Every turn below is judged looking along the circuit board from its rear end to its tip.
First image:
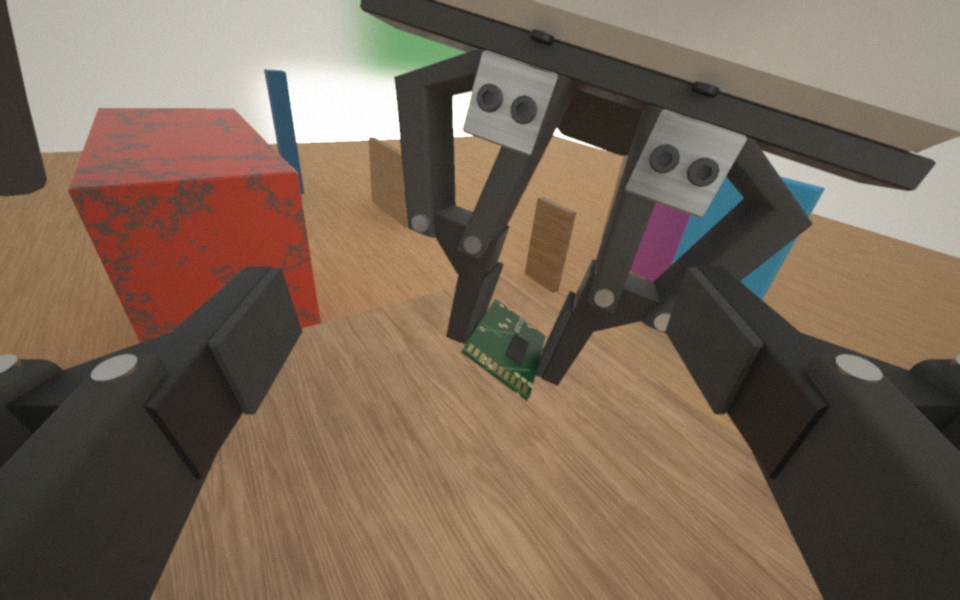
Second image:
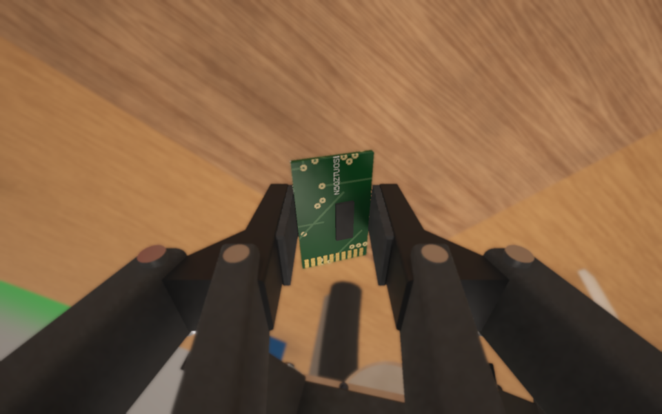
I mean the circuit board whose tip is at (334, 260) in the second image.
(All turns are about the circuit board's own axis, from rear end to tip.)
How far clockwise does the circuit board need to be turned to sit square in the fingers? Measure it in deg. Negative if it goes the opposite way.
15.8
